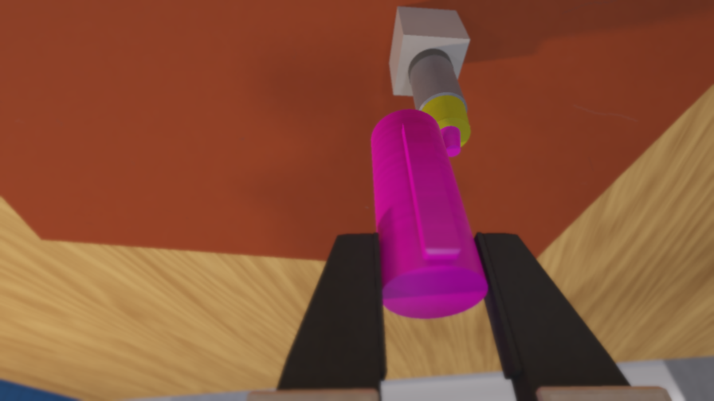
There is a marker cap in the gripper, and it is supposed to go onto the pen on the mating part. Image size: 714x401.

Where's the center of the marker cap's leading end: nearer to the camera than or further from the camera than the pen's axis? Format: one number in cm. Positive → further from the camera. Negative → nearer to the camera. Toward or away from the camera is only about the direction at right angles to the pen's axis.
-1.19

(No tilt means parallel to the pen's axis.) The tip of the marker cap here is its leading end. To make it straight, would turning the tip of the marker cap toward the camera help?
Yes

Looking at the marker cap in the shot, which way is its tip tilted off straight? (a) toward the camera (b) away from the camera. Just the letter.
b

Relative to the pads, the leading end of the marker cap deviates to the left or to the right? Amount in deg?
0°

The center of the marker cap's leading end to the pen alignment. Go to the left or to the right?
right

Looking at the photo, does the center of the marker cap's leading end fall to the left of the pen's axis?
yes
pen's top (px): [452, 150]
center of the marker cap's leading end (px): [405, 139]
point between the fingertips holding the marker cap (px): [425, 238]
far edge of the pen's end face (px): [453, 156]
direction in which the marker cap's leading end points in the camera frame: [-0.01, -0.72, 0.70]
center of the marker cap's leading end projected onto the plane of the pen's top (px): [404, 129]
